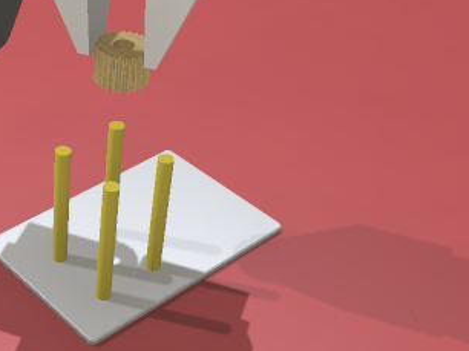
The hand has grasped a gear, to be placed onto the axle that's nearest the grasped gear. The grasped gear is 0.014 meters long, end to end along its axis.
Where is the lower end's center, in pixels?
[121, 77]

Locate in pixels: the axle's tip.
[116, 125]

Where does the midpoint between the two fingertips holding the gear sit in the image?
[123, 53]

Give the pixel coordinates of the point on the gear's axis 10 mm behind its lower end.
[123, 53]

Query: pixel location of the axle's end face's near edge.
[116, 129]

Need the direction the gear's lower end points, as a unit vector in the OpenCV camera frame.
[0.01, 0.78, 0.63]

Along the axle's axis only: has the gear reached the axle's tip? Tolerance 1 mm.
no

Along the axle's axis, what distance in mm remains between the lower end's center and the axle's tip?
20.4 mm

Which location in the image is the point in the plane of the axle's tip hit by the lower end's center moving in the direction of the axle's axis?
[117, 124]

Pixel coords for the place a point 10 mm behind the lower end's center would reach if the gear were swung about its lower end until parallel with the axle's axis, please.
[123, 53]

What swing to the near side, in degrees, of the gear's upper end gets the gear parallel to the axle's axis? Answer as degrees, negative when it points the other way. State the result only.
0

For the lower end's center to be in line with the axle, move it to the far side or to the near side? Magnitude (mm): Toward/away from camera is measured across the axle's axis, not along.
near side, 0.9 mm

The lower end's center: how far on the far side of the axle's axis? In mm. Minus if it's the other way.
0.9

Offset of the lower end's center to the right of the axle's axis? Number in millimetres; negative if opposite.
0.2
